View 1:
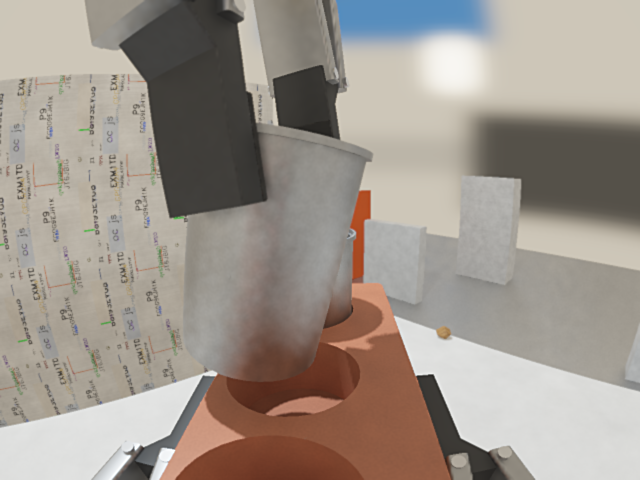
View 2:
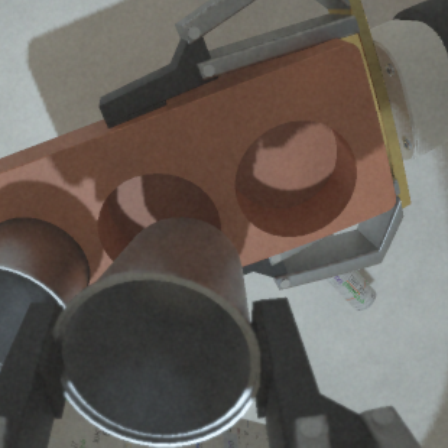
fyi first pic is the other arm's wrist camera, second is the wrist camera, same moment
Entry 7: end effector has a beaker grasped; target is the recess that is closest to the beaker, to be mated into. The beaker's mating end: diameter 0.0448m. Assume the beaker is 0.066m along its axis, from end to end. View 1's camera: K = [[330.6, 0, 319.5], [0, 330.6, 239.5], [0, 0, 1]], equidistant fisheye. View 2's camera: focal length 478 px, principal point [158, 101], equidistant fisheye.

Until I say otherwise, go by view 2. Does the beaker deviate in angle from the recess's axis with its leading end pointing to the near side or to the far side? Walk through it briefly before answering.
Leading end at [181, 274]
50 mm back along its center line: [162, 339]
If it were straight, that would be at [180, 369]
The difference has a component of 26.5 px to the near side
At about 2.49 px/mm, that's 26.5 / 2.49 = 10.6 mm
Its tail end leans asin(10.6 / 50) = 12° that way, so its leading end points to the far side
=> far side
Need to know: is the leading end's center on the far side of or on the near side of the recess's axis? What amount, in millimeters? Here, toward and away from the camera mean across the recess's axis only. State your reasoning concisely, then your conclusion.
View 2: leading end at [181, 274], recess at [159, 230]
View 1: leading end at [249, 340], recess at [292, 372]
Let g be the gap along the axis, d the offset away from view 2's camera, and s the offset to the right in view 2
s ≈ 9.4 mm
In view 2 it looks 15.8 mm out along the axis: 0.48 g + 0.87 d - 0.05 s = 15.8
In view 1 it looks 11.7 mm out along the axis: 0.82 g + 0.31 d - 0.47 s = 11.7
Solving: g = 15.9 mm, d = 9.9 mm
=> far side, 9.9 mm
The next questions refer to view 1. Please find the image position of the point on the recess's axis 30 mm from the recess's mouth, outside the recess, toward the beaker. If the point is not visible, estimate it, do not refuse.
[285, 296]
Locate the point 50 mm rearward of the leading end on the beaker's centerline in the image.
[273, 190]
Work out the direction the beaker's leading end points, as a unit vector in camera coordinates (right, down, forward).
[-0.20, 0.96, 0.20]
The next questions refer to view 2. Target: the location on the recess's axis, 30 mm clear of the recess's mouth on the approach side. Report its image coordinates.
[154, 272]
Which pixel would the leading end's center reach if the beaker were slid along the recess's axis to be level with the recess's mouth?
[181, 252]
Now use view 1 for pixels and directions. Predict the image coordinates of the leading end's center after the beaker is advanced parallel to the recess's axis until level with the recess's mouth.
[255, 379]
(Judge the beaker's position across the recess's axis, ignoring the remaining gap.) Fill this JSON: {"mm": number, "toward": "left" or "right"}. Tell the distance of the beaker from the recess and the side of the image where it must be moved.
{"mm": 13.4, "toward": "right"}
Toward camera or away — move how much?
1.6 mm away from the camera.
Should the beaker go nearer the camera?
No
